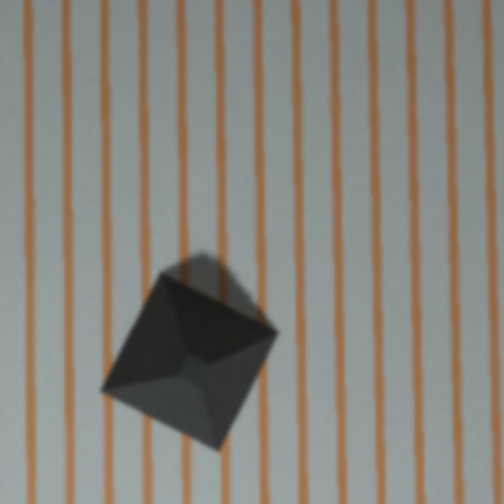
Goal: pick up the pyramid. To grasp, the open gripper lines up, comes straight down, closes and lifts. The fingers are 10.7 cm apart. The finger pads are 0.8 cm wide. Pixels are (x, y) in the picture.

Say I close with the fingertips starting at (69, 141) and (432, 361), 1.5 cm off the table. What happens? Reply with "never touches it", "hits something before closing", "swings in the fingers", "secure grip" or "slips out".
never touches it
